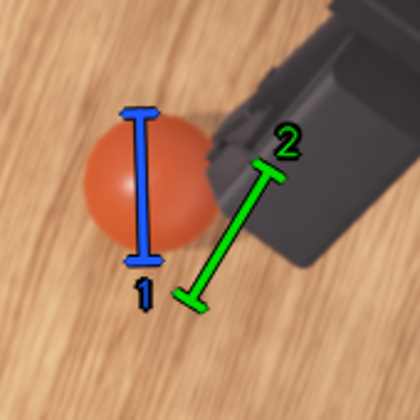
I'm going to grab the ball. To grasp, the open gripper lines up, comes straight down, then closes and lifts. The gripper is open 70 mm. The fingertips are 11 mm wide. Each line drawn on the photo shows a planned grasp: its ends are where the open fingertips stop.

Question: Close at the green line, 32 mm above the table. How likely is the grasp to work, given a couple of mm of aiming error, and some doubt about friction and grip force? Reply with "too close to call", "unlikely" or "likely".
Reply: unlikely
